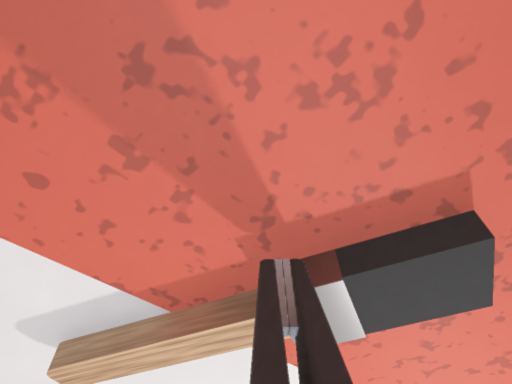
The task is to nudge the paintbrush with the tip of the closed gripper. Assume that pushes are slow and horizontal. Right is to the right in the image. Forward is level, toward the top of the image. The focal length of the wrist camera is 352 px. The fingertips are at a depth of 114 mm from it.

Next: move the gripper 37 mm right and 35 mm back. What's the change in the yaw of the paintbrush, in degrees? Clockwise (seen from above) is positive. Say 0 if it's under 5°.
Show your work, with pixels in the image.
The push goes from (281, 262) to (373, 319).
In the image, it goes mostly right.
The center of mass is at (277, 313).
The push's line passes above the center of mass.
Pushing right, above the center of mass, turns it clockwise.
Answer: 24

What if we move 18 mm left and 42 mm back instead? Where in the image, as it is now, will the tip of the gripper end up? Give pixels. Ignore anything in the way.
(230, 332)
